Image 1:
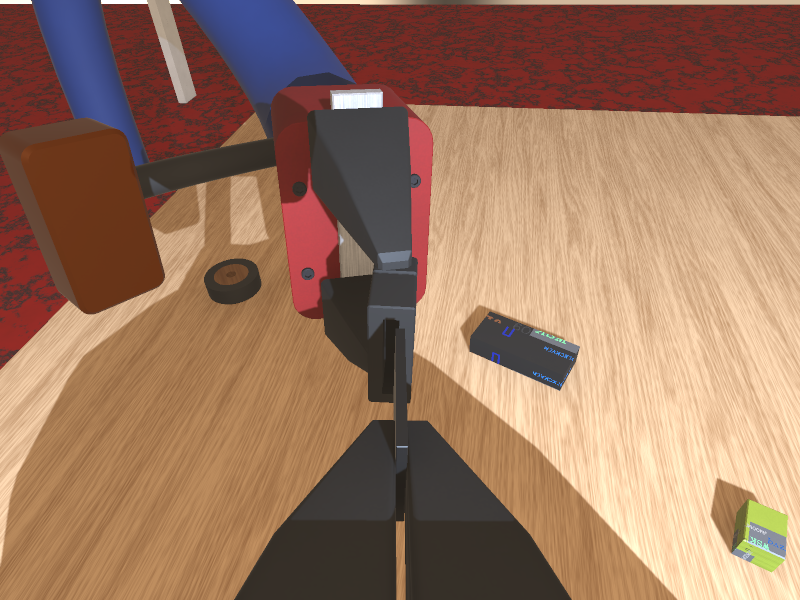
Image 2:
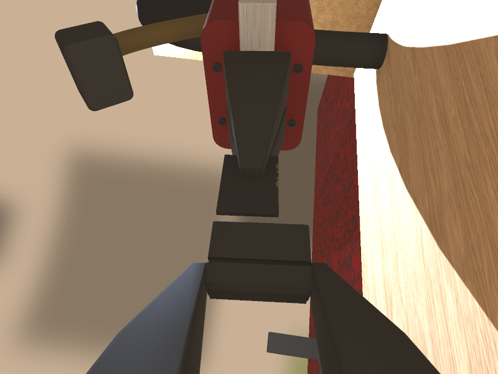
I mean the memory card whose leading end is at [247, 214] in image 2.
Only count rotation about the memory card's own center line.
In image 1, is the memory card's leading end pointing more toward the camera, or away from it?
Away
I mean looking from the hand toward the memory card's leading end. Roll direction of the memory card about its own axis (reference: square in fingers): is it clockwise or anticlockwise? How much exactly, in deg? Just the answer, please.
0°
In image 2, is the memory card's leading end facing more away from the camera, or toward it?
Toward
